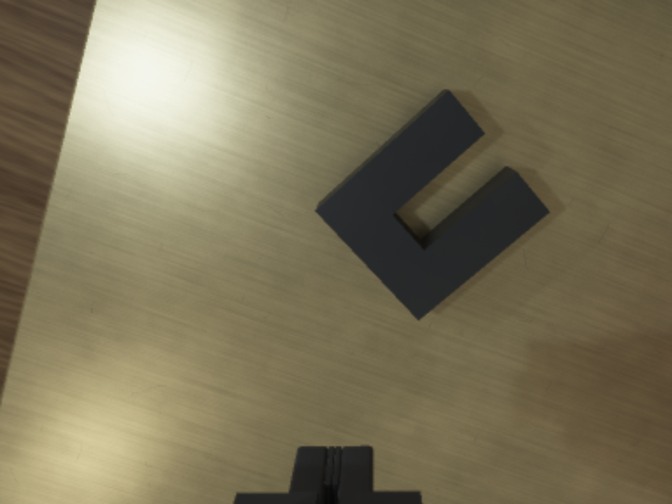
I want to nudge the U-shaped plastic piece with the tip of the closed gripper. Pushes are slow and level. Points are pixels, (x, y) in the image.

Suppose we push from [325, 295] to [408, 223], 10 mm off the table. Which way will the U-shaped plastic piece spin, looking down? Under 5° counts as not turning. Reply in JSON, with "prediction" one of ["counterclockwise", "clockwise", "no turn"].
{"prediction": "no turn"}
